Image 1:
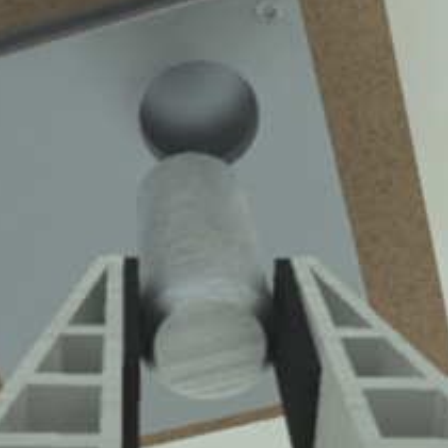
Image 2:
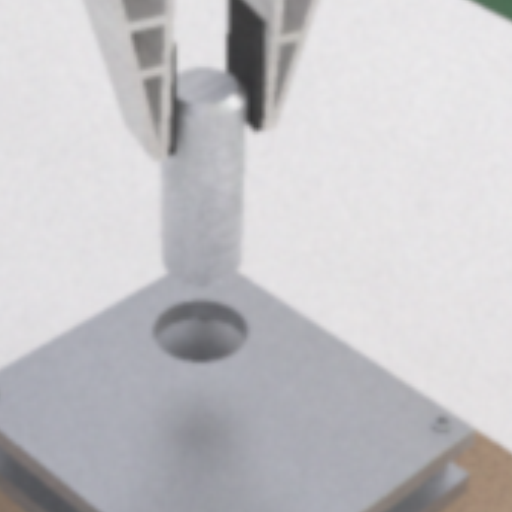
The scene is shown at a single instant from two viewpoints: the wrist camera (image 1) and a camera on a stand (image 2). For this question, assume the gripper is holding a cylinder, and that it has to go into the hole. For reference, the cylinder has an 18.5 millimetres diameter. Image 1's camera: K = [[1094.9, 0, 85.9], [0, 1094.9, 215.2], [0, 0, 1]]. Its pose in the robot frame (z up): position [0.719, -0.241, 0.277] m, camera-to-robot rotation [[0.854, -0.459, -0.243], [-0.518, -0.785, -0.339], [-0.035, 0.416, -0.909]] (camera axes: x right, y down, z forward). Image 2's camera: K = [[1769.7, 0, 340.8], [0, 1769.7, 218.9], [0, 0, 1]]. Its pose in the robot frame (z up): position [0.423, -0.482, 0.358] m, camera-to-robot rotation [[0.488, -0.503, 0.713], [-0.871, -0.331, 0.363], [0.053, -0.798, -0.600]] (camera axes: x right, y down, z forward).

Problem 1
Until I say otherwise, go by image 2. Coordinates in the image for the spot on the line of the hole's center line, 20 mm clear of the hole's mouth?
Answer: (201, 265)
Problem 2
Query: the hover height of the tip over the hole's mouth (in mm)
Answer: 25 mm
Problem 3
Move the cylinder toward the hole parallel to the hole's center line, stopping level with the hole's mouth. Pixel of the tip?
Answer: (201, 347)
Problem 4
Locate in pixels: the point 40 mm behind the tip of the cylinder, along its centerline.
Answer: (202, 118)
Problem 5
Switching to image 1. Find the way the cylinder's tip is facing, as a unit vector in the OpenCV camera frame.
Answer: [0.03, -0.41, 0.91]
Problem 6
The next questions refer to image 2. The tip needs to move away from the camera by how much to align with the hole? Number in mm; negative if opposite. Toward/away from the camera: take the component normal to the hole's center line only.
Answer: 6
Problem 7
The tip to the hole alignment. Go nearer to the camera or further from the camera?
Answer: Further
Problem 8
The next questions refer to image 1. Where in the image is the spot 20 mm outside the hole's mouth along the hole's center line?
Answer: (205, 157)
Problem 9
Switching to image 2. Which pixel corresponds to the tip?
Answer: (201, 264)
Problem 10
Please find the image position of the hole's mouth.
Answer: (200, 330)
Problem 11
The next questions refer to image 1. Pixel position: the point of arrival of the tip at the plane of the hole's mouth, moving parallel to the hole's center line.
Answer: (183, 146)
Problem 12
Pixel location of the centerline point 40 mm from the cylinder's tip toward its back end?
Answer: (205, 316)
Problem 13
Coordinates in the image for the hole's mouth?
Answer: (198, 118)
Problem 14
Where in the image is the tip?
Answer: (190, 199)
